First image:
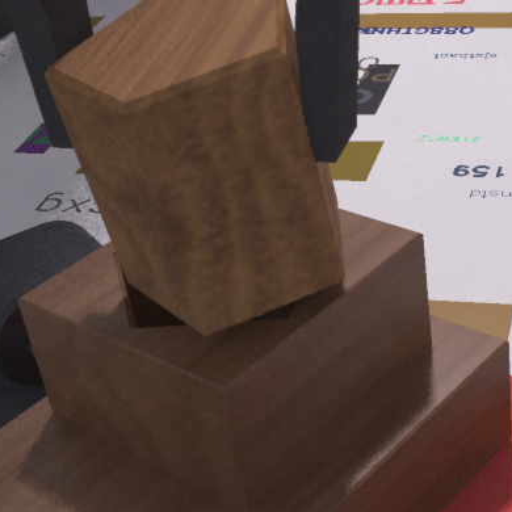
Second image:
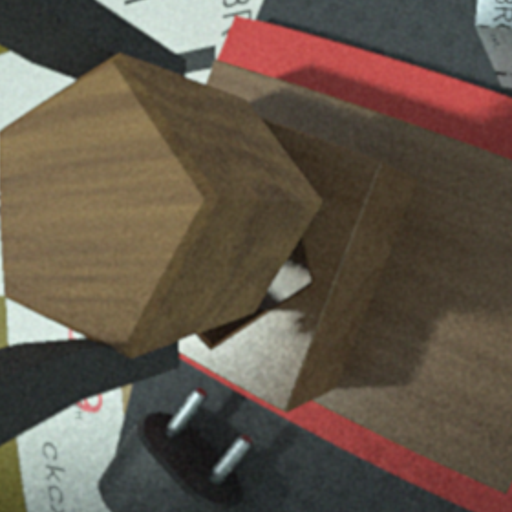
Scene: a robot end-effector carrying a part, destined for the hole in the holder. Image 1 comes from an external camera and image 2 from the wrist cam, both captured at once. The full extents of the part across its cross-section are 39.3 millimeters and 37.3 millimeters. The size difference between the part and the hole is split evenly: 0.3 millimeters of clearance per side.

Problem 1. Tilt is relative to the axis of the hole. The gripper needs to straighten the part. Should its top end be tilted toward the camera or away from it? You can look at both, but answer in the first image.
away
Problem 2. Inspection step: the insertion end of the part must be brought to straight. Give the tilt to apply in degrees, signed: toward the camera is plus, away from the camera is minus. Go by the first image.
2°
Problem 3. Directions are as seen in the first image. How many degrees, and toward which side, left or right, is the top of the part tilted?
6 degrees, left
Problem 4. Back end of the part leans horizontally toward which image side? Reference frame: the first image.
Left
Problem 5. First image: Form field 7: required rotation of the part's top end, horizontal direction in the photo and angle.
Right, 6°
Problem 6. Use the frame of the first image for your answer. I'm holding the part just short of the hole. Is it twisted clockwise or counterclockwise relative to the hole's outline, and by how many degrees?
Counterclockwise, 23 degrees.
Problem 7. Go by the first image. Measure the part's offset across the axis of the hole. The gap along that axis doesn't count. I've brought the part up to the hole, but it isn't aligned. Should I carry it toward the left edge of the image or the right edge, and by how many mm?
The left edge, 4 mm
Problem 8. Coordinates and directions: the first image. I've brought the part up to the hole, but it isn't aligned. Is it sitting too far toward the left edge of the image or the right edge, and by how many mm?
The right edge, 4 mm
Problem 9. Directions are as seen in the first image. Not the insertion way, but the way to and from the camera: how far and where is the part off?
4 mm too close to the camera
